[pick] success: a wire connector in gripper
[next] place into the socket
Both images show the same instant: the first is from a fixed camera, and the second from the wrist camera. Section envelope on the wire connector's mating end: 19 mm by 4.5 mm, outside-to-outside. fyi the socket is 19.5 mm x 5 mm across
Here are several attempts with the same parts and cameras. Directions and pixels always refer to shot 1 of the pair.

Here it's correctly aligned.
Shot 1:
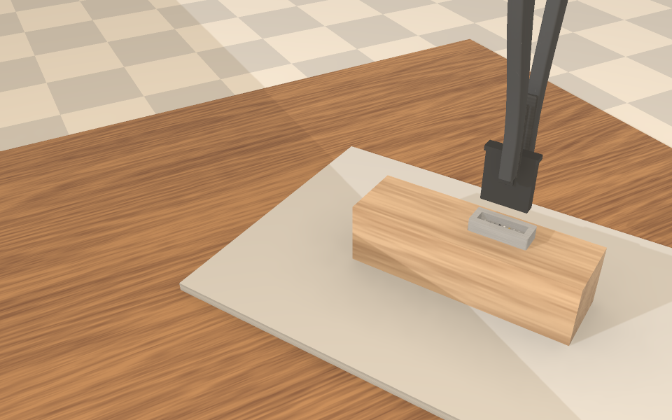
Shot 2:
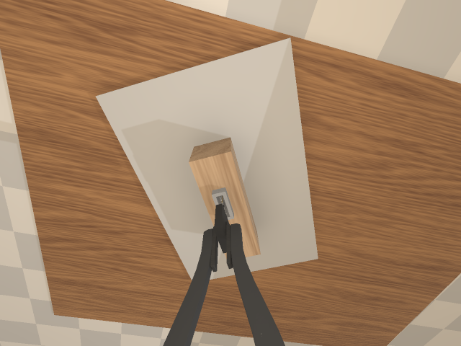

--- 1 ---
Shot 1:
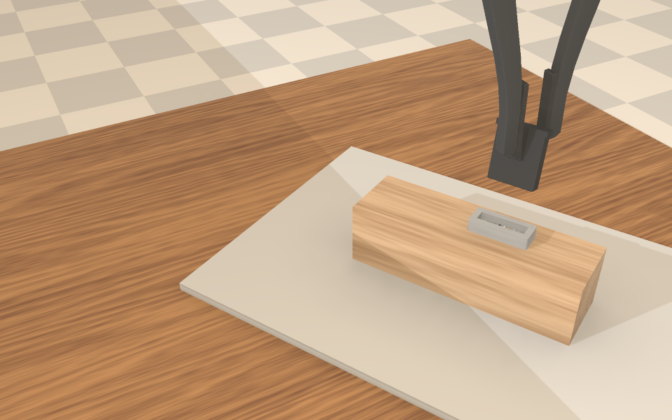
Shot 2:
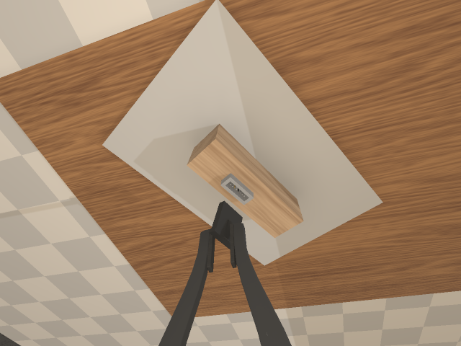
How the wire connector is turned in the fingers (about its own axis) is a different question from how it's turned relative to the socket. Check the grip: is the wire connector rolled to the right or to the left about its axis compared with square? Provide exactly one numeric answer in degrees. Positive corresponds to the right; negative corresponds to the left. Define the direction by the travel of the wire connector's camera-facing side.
26

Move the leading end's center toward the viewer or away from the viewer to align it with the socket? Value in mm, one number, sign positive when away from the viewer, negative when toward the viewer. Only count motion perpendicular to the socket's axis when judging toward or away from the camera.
-5.2

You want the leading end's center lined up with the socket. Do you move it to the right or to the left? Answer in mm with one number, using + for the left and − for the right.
1.3

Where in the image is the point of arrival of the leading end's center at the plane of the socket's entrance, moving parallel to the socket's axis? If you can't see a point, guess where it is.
(507, 215)

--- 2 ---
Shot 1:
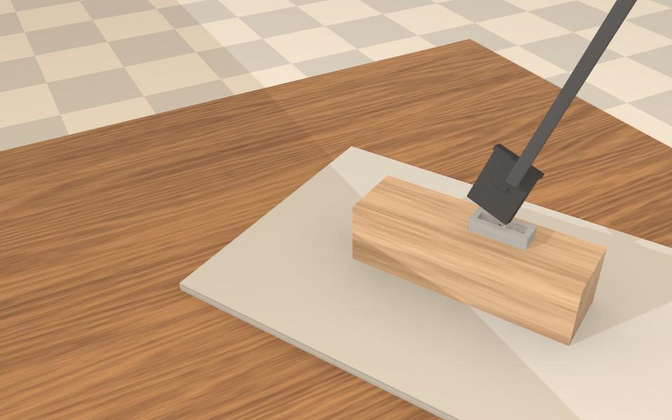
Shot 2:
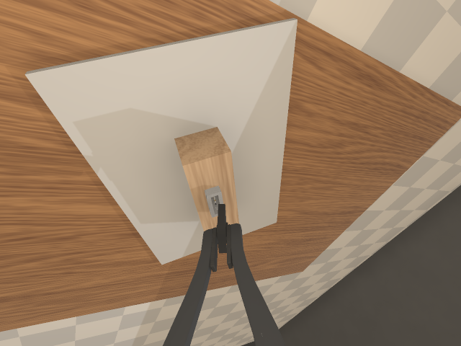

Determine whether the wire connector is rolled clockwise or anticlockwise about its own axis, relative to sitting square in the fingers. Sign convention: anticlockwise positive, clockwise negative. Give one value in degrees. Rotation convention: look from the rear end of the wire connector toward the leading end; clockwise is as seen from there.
-13

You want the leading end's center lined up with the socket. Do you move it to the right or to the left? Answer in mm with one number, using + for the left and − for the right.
-6.1

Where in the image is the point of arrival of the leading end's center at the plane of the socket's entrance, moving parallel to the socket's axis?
(486, 220)

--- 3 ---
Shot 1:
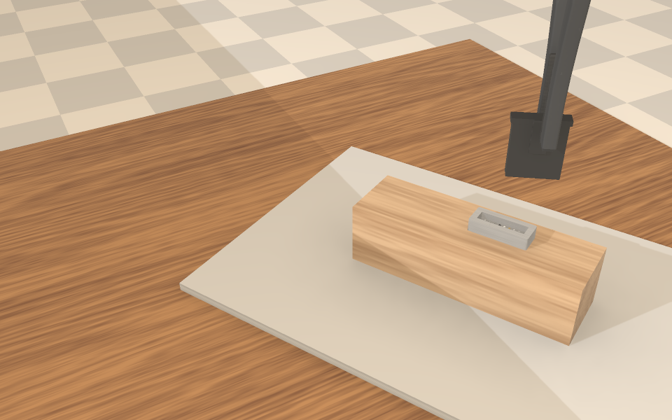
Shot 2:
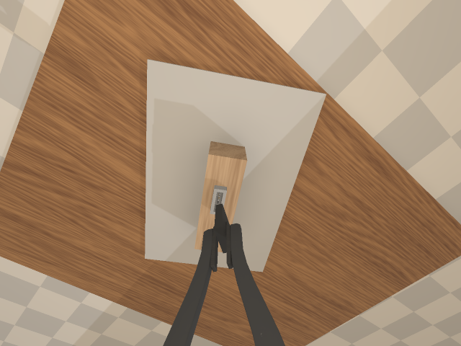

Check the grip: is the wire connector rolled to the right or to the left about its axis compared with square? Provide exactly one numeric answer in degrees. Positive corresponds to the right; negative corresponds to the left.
0

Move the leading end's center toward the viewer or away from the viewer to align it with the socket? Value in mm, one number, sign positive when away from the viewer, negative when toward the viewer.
5.3

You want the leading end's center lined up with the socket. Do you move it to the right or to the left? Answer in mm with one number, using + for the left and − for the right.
7.8

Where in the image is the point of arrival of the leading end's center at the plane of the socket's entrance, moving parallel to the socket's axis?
(521, 233)

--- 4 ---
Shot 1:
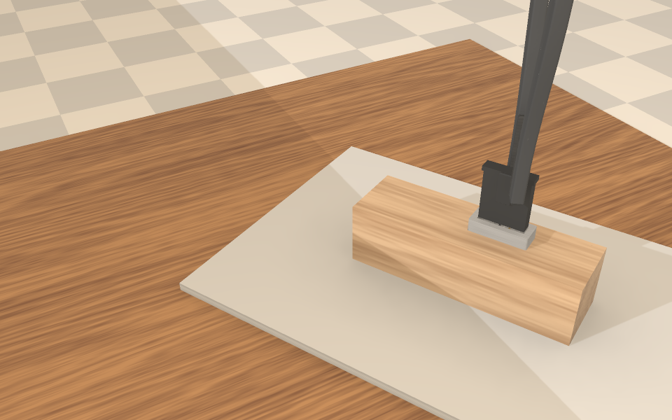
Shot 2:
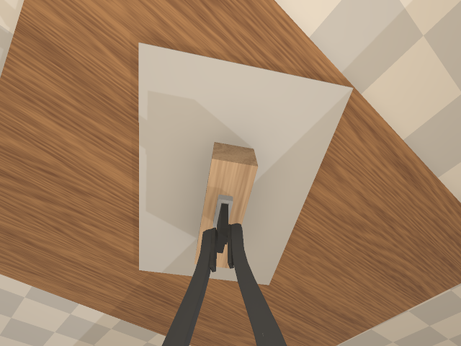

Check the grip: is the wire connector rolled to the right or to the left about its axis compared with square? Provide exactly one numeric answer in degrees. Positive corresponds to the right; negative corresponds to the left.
-26

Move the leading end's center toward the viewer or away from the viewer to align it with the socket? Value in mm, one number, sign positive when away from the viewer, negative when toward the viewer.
-0.1

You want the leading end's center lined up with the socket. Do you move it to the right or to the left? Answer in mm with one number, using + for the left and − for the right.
0.1

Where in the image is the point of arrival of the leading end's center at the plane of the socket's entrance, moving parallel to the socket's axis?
(502, 222)

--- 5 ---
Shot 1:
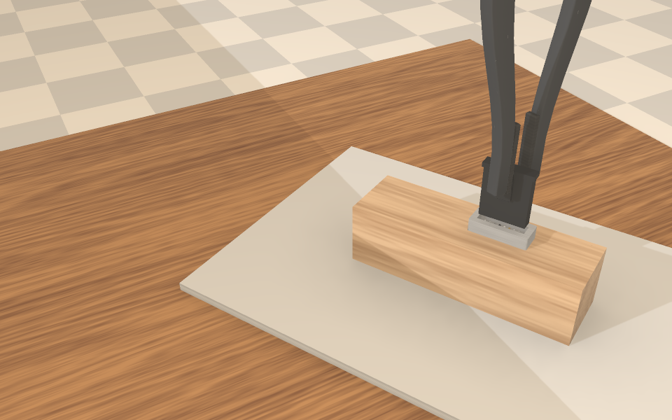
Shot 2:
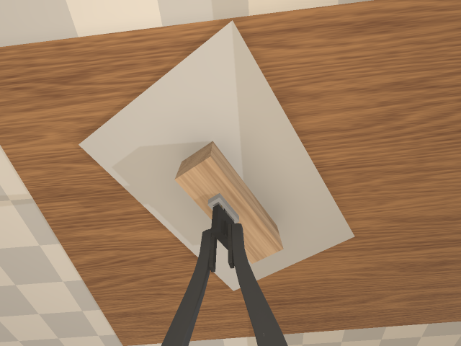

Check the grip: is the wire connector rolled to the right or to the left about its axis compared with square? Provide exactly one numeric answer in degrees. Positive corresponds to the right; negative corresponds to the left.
19

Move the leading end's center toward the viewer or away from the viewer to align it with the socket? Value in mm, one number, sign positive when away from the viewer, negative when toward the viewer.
0.2

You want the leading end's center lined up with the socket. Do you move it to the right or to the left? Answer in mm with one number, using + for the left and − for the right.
0.1

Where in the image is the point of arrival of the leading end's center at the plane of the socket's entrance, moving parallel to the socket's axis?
(502, 222)
